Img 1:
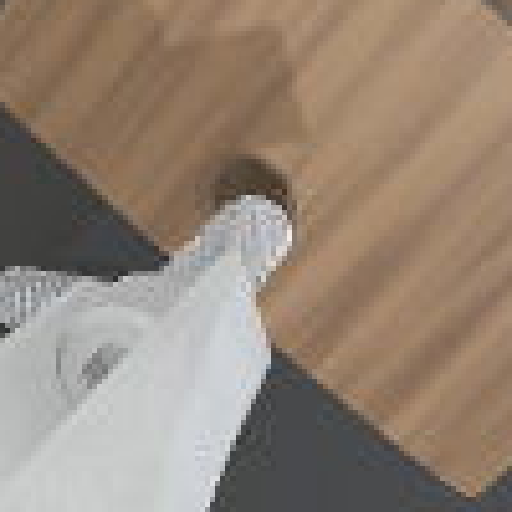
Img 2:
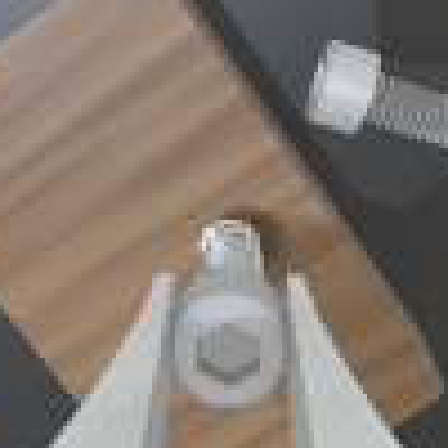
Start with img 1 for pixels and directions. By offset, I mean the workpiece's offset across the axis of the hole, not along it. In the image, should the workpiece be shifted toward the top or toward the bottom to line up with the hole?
Toward the top
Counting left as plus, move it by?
4 mm
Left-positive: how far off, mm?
-4 mm
